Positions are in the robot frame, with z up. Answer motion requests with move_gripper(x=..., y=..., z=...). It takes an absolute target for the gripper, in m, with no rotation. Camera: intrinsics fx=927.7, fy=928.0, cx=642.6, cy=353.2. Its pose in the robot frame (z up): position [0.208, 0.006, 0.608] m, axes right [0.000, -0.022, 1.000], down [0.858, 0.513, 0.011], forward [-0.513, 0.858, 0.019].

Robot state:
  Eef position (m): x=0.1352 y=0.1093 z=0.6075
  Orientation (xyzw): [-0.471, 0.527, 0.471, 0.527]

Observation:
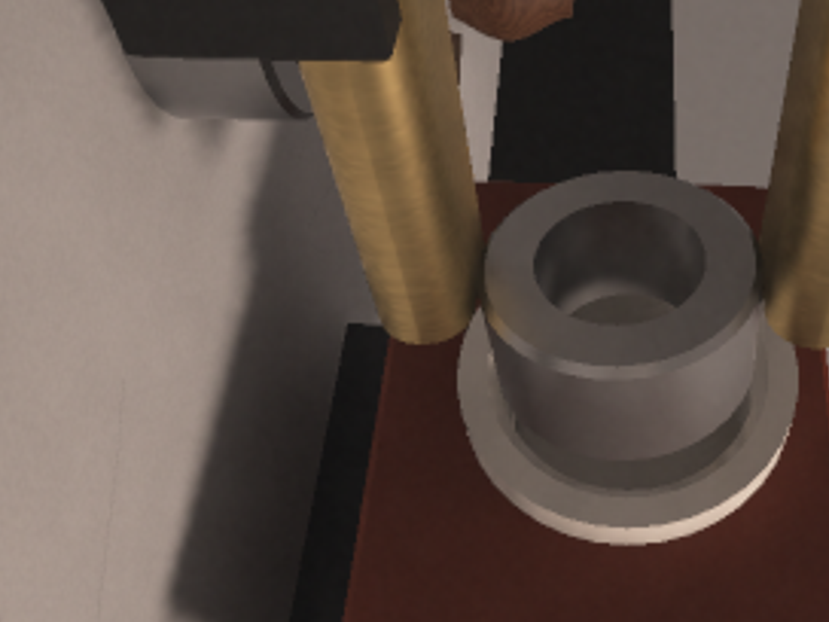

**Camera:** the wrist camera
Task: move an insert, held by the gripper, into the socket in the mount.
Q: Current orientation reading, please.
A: [-0.471, 0.527, 0.471, 0.527]
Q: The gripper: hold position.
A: move_gripper(x=0.1352, y=0.1093, z=0.6075)
